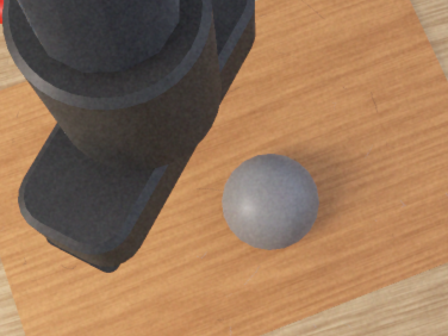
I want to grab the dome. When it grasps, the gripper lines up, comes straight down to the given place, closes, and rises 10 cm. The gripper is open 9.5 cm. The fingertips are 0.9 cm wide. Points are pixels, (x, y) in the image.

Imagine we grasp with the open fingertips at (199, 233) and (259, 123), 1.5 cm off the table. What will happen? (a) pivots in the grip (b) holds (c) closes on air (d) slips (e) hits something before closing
d
